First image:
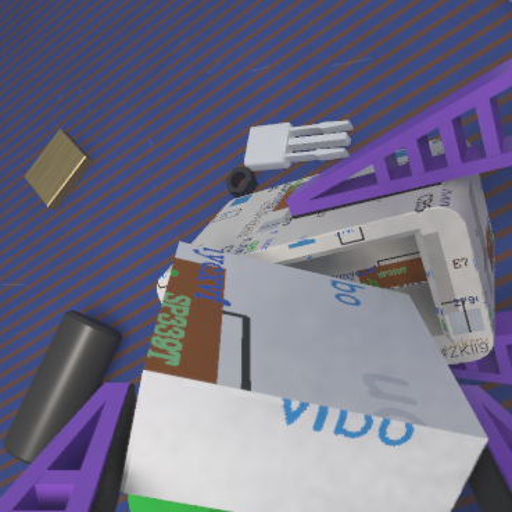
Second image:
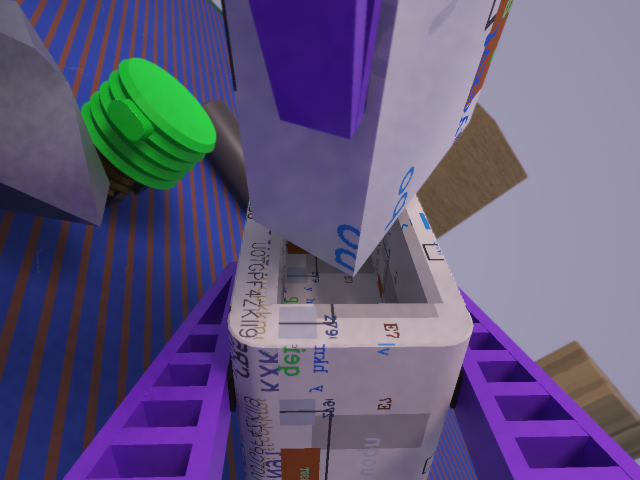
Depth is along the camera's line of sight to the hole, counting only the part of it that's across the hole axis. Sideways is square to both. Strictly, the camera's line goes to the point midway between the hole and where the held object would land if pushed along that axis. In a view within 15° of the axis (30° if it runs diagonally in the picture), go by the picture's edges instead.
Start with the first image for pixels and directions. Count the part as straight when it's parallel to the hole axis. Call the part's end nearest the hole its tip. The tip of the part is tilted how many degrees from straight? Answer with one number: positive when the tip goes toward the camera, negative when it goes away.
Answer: -13°

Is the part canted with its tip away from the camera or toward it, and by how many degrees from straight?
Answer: Tip away from the camera, 13°

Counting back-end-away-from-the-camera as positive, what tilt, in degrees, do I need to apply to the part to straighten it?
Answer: 13 degrees

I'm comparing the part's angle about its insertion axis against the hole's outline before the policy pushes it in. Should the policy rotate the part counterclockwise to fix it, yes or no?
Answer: Yes.

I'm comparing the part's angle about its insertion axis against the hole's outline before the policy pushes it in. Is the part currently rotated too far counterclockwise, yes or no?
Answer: No.

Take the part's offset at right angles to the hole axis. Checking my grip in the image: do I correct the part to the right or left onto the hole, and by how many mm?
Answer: Right, 7.1 mm

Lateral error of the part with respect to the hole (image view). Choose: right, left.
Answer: Left

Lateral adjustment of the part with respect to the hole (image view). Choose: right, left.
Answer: Right

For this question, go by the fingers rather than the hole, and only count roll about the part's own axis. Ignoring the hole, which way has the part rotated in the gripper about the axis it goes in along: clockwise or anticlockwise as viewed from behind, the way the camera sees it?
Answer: clockwise

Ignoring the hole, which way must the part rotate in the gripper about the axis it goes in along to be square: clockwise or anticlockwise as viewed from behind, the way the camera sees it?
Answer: anticlockwise

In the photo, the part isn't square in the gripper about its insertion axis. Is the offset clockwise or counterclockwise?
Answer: Clockwise

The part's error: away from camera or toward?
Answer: Toward the camera.

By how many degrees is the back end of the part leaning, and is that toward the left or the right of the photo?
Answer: 15°, toward the right.

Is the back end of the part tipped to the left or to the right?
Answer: right
